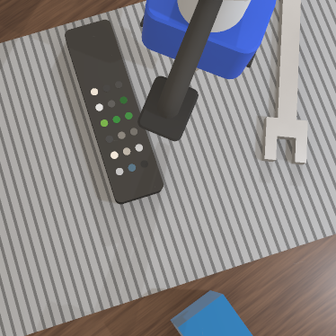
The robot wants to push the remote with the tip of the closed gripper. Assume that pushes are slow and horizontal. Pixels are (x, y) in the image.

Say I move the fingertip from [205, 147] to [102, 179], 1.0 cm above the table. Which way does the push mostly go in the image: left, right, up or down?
left

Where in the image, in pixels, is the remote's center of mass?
[112, 110]

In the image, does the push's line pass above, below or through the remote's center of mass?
Below it

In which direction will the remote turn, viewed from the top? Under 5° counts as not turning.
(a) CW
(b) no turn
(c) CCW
a
